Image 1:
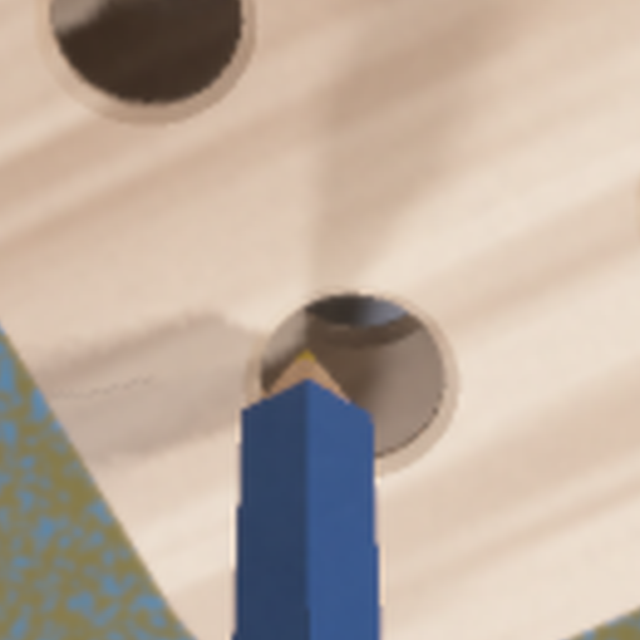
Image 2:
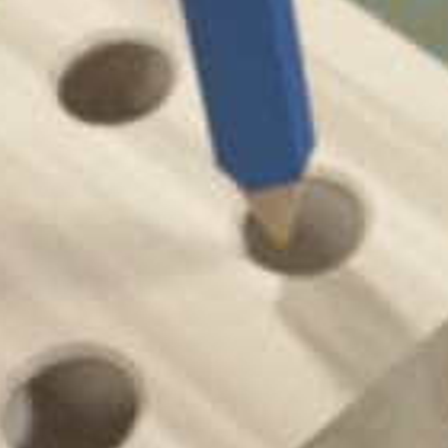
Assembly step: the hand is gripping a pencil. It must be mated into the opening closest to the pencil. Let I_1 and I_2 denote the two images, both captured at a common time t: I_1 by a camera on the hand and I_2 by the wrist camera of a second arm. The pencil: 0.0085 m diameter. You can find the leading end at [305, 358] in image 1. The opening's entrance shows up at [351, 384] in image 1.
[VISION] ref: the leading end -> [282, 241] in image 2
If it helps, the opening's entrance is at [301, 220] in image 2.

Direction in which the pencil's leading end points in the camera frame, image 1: [0.00, -0.37, 0.93]
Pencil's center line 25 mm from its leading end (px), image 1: [305, 570]
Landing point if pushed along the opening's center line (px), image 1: [306, 348]
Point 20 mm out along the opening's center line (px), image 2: [273, 65]
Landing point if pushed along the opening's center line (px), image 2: [284, 251]
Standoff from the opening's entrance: 1 mm

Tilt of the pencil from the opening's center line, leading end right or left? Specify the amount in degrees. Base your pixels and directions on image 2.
0°

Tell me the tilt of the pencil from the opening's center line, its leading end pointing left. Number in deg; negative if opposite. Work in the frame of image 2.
0

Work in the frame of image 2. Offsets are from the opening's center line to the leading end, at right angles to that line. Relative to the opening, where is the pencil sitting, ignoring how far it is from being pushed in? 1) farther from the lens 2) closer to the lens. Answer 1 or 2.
2

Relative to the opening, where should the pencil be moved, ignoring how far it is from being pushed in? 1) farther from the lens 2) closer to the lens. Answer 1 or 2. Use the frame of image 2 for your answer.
1
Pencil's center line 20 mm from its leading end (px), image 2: [252, 79]

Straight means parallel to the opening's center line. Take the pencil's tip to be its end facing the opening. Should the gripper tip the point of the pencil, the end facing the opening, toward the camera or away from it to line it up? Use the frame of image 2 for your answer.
Away from it

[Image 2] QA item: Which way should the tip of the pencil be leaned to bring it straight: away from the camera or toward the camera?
The tip should be leaned 2° away from the camera.
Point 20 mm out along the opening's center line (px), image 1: [344, 546]

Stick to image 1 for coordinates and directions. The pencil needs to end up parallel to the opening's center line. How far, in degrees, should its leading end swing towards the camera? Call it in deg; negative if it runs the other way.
-1
